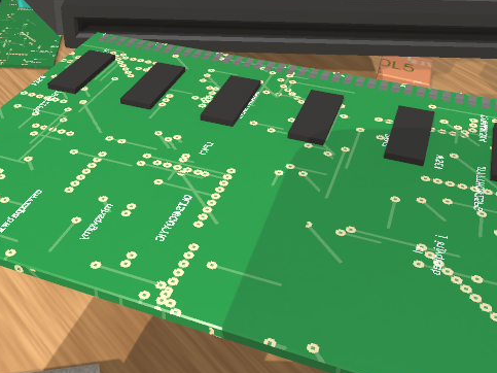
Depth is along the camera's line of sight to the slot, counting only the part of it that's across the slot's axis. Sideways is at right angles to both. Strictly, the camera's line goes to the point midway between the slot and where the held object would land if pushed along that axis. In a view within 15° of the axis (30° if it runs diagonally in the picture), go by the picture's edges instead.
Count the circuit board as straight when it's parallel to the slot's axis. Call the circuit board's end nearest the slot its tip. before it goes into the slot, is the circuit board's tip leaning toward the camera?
no
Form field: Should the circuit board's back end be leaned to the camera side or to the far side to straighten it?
The back end should be leaned 10° to the far side.
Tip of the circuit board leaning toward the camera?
No
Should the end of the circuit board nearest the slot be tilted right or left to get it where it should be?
left
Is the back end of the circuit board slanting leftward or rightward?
It slants leftward.
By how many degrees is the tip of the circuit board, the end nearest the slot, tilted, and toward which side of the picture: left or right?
18° to the right
